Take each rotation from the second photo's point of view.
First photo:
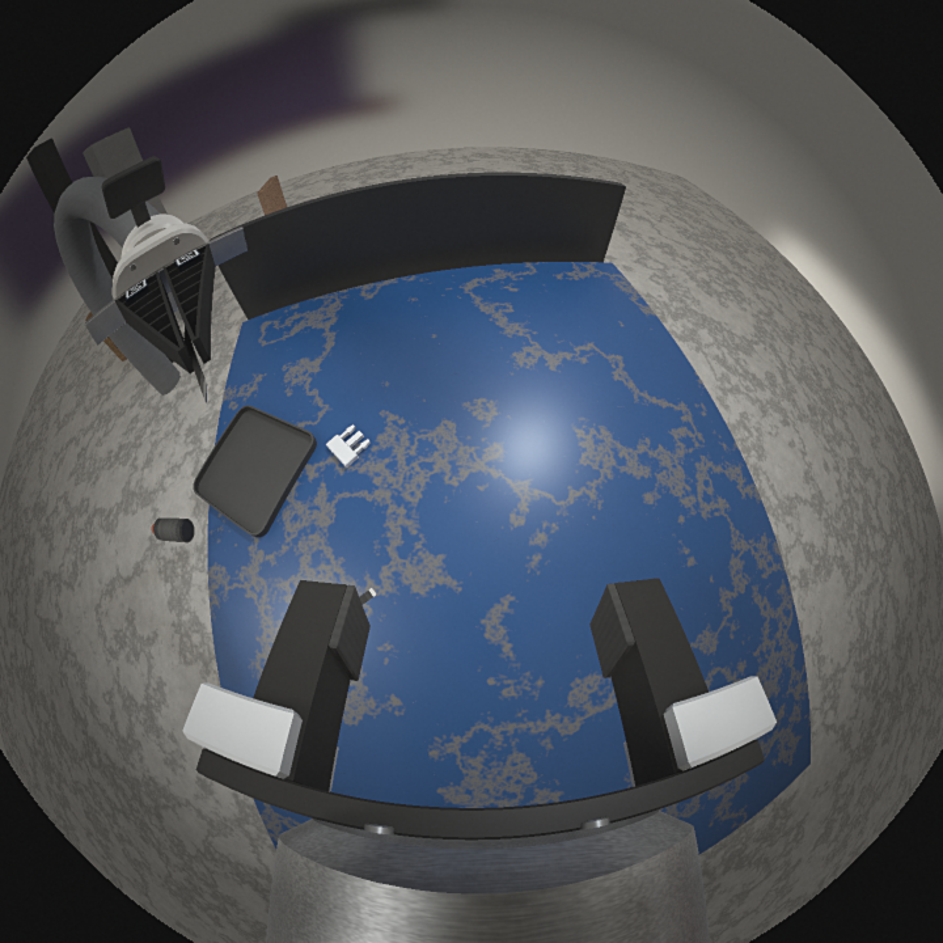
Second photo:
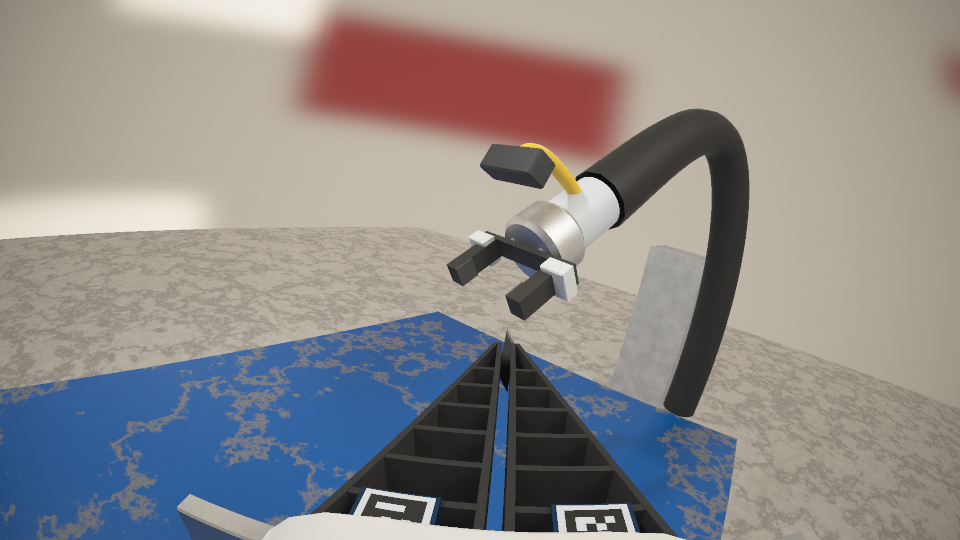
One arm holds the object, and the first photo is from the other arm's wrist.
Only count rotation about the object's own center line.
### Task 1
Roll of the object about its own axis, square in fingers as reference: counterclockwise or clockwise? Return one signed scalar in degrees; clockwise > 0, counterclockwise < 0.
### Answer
-29
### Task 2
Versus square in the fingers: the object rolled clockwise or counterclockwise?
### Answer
Counterclockwise
